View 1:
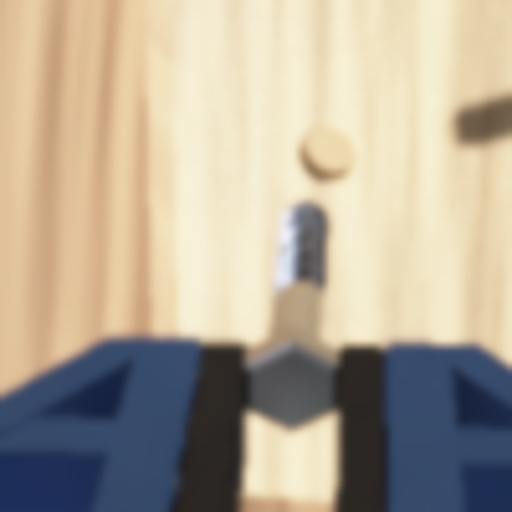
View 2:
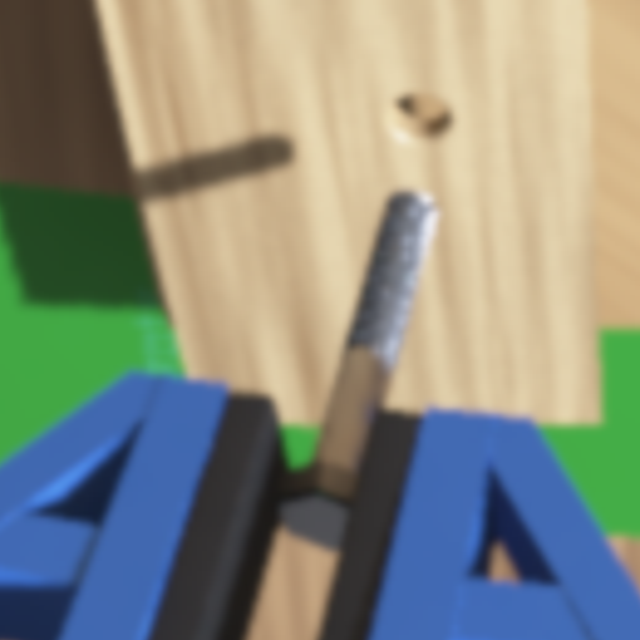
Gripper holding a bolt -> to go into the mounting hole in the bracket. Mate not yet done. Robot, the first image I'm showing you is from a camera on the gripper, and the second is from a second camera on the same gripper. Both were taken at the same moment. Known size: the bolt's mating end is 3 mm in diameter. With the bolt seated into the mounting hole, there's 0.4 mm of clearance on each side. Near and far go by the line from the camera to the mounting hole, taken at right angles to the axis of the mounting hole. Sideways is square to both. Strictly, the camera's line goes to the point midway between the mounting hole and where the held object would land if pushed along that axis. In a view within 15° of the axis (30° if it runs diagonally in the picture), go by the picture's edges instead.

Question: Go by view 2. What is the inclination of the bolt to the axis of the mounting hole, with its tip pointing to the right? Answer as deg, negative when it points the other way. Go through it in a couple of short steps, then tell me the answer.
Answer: Tip at (410, 206)
20 mm back along its center line: (336, 482)
If it were straight, that would be at (390, 485)
The difference has a component of 54.4 px to the left
At about 20.76 px/mm, that's 54.4 / 20.76 = 2.6 mm
Its back end leans asin(2.6 / 20) = 7° that way, so its tip points to the right
=> 7

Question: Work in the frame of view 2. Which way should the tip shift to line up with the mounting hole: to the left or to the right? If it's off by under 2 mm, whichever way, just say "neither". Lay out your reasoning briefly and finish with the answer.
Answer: Tip at (410, 206), mounting hole at (419, 119)
Gap along the axis ≈ 8.9 mm
Pushed straight in, it lands at (418, 105)
Its miss has a component of 1.9 px to the left
Scale that way ≈ 16.48 px/mm
Offset = 1.9 / 16.48 = 0.1 mm
=> neither
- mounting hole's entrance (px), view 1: (329, 155)
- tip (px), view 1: (306, 221)
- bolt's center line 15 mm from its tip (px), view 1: (297, 325)
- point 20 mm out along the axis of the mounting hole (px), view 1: (274, 275)
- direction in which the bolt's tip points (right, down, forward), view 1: [0.00, -0.42, 0.91]
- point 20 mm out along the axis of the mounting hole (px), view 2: (400, 364)
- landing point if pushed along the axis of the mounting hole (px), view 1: (328, 171)

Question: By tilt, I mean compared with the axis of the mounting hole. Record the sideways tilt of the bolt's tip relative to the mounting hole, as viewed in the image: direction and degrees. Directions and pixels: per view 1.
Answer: Left, 7°

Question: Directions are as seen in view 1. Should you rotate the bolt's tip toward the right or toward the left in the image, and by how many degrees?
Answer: Toward the right, 7°
